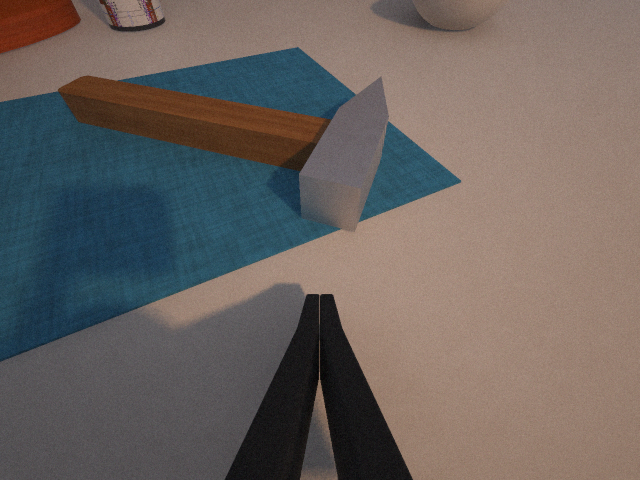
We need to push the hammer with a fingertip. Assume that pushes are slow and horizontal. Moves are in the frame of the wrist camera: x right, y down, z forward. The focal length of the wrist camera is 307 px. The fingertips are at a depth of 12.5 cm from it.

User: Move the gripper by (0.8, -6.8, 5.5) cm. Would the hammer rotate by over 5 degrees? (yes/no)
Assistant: no
